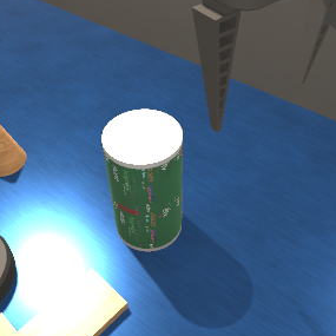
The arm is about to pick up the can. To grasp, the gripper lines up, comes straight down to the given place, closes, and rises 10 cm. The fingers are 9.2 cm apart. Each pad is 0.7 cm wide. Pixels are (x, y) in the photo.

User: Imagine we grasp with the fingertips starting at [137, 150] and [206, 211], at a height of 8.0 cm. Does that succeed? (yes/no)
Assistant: no
